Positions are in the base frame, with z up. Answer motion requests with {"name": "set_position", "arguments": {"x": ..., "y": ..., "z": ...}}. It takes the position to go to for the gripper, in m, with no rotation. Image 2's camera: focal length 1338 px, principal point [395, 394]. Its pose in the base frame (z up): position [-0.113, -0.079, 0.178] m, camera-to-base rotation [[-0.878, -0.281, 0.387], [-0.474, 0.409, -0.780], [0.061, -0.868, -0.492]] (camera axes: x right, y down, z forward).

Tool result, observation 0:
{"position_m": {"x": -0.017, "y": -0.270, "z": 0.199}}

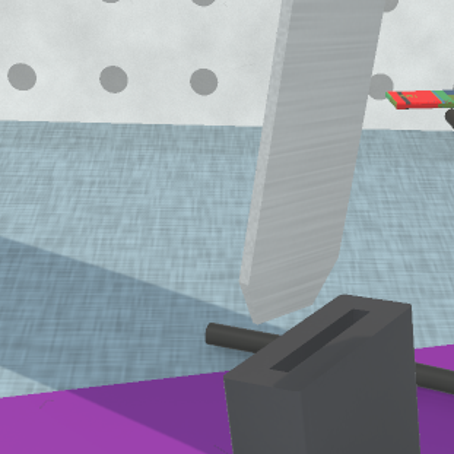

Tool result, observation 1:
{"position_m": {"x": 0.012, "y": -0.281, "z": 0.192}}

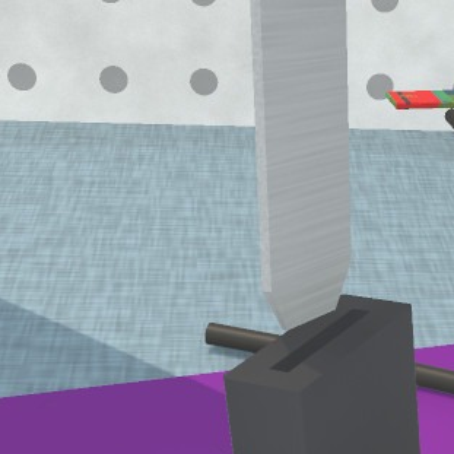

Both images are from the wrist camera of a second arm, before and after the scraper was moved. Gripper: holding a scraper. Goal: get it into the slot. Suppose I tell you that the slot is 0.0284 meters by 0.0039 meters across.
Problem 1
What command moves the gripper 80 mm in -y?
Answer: {"name": "set_position", "arguments": {"x": 0.012, "y": -0.361, "z": 0.192}}
